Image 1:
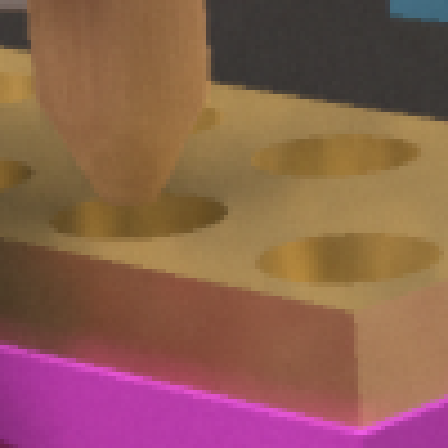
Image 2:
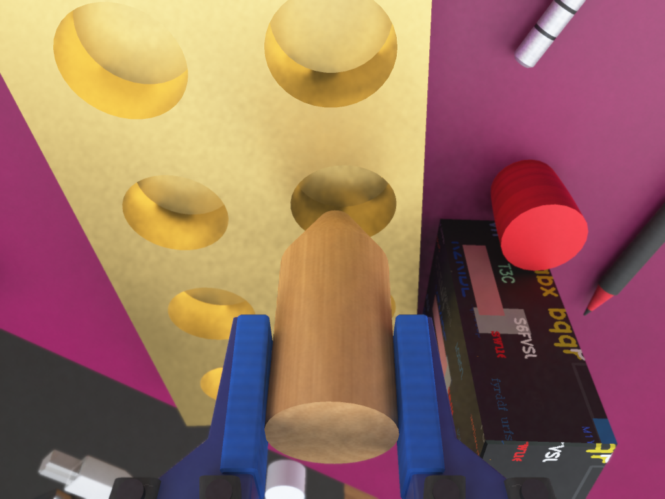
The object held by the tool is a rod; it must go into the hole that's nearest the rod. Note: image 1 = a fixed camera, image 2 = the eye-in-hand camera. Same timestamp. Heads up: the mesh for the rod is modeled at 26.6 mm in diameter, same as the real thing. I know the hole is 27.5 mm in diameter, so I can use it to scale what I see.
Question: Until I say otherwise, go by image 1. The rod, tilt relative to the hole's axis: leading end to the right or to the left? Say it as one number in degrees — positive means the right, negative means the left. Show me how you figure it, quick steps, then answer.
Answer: Leading end at (130, 198)
20 mm back along its center line: (120, 66)
If it were straight, that would be at (118, 66)
The difference has a component of 1.9 px to the right
At about 6.6 px/mm, that's 1.9 / 6.6 = 0.3 mm
Its rear end leans asin(0.3 / 20) = 1° that way, so its leading end points to the left
So: -1
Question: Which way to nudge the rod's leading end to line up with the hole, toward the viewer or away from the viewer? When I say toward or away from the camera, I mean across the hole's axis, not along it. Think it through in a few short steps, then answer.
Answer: Image 1: leading end at (130, 198), hole at (139, 216)
Image 2: leading end at (335, 222), hole at (343, 206)
Let g be the gap along the axis, d the offset away from image 1's camera, and s the offset to the right in image 1
s ≈ -1.1 mm
In image 1 it looks 2.7 mm out along the axis: 0.97 g + 0.24 d = 2.7
In image 2 it looks -2.2 mm across the axis (right is positive): -0.64 d - 0.76 s = -2.2
Solving: g = 1.6 mm, d = 4.7 mm
So: Toward
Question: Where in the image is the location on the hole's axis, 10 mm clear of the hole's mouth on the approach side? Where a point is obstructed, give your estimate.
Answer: (133, 150)
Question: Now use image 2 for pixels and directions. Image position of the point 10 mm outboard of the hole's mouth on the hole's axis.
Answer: (343, 234)
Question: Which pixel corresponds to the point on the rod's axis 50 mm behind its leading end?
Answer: (332, 391)
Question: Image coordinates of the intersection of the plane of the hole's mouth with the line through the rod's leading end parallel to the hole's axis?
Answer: (335, 218)
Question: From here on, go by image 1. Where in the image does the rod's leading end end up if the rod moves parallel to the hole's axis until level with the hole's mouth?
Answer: (131, 209)
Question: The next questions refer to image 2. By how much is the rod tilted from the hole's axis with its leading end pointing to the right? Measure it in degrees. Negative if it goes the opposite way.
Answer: 1
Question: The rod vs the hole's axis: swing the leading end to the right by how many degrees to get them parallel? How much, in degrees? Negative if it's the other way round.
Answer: -1
